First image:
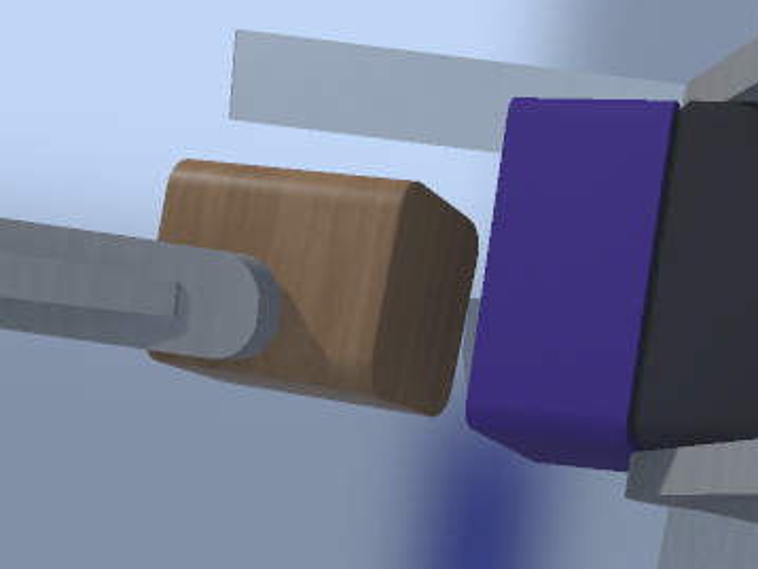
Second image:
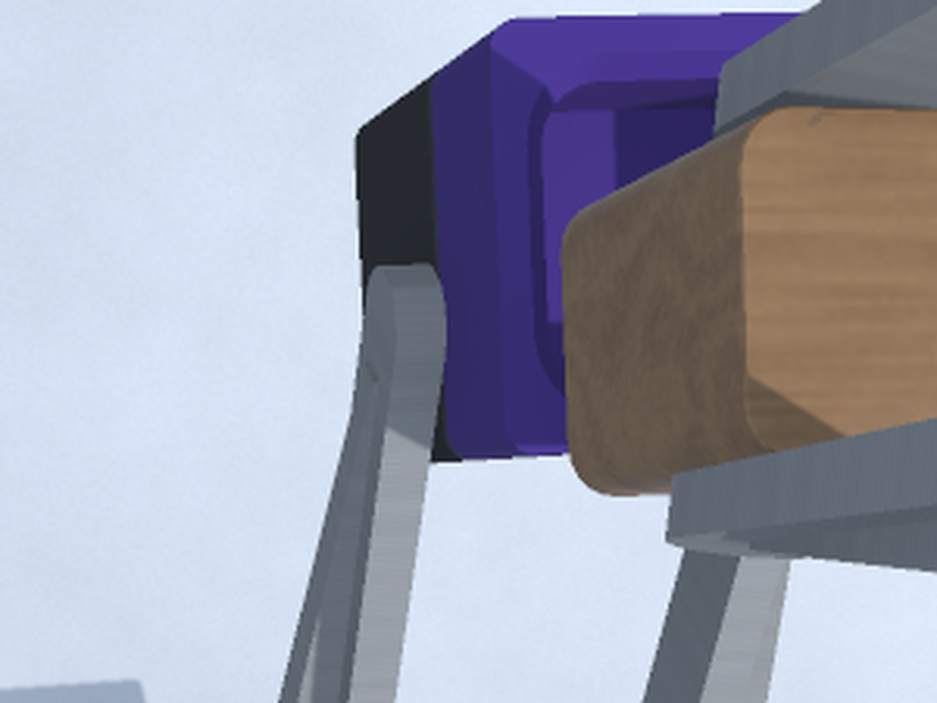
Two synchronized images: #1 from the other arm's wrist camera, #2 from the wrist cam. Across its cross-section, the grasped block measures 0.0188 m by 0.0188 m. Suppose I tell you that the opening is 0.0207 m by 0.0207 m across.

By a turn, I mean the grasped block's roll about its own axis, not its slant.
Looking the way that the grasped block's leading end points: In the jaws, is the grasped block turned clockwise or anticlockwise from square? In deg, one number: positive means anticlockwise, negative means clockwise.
9
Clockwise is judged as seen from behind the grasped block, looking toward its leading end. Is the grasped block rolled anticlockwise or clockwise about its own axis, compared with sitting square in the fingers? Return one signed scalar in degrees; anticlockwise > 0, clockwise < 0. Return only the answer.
9
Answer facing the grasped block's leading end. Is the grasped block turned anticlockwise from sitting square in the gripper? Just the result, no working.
No
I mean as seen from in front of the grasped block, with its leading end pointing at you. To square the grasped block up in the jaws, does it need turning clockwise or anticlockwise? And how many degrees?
Anticlockwise, 9°
